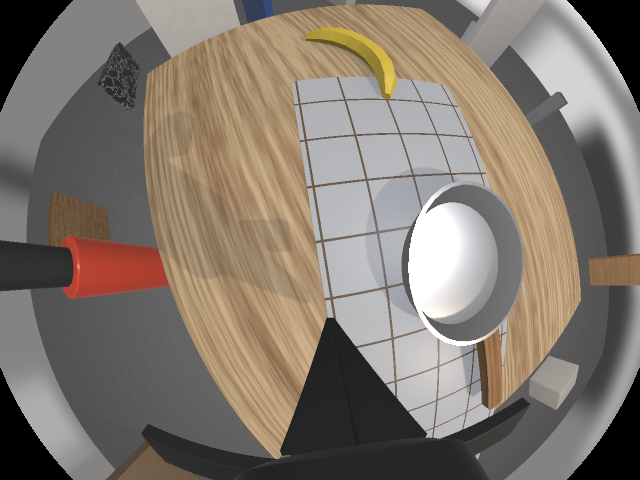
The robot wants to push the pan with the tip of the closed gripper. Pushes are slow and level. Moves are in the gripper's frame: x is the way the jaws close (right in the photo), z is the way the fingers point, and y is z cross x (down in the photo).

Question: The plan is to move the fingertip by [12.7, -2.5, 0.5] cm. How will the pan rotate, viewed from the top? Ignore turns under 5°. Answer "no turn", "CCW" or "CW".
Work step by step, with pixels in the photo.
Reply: The push goes from [330, 322] to [473, 276].
In the photo, it goes mostly right.
The center of mass is at [467, 272]. Projected to the push's height, it's at [474, 273].
The push's line passes through the center of mass.
Pushing right, through the center of mass, slides it with almost no turn.
Answer: no turn

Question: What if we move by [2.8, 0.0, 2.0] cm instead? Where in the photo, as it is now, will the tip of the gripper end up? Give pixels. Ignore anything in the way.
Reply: [361, 309]

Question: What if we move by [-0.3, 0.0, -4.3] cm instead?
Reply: [329, 357]
